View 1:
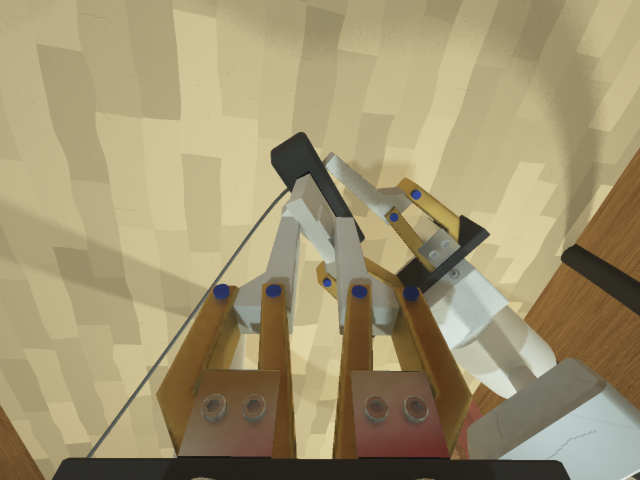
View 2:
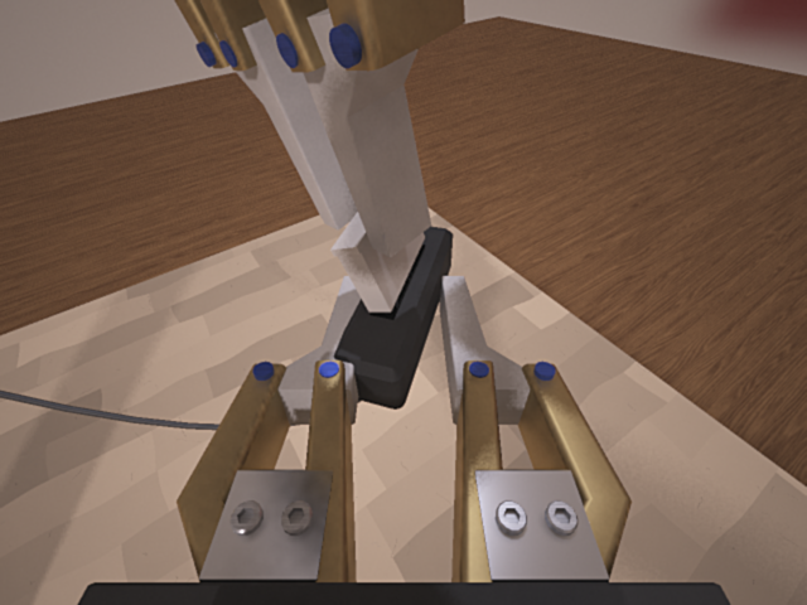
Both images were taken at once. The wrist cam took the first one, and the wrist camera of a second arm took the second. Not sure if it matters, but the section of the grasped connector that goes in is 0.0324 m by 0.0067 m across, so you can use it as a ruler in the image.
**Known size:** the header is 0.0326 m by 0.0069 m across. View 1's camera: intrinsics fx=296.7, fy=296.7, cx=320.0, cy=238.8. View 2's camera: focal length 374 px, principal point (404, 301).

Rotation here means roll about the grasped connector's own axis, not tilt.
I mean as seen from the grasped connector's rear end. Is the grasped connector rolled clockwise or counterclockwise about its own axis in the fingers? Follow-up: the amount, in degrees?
30° counterclockwise
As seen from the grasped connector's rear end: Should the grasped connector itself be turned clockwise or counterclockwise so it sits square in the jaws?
Clockwise
